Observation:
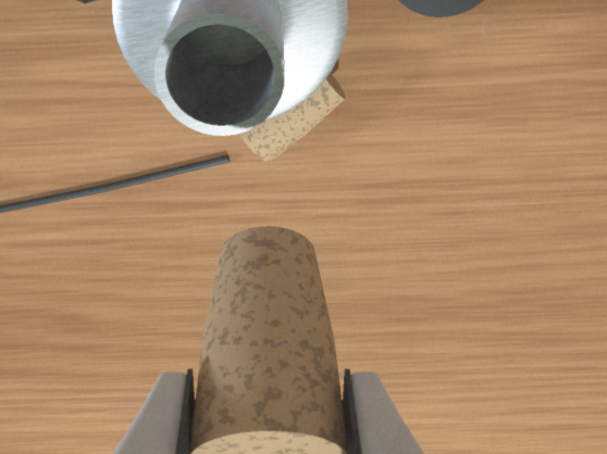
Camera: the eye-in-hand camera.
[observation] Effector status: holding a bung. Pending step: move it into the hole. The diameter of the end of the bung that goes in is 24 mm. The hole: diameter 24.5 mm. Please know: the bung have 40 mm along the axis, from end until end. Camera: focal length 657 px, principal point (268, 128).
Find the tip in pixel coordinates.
(267, 255)
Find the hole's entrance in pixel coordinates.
(219, 77)
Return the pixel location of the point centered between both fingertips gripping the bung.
(268, 394)
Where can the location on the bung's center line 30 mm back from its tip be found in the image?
(268, 402)
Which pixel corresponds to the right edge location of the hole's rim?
(274, 81)
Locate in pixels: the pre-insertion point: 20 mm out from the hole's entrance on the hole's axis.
(213, 114)
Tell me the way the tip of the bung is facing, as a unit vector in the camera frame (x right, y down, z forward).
[0.00, -0.69, 0.73]
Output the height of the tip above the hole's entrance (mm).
29.5 mm
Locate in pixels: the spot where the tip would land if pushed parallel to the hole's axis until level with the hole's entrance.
(267, 180)
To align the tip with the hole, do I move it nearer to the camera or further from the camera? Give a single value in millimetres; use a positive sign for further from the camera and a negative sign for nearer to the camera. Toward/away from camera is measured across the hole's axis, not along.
-26.1
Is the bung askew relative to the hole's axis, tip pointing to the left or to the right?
Left
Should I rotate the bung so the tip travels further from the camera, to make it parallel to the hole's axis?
Yes
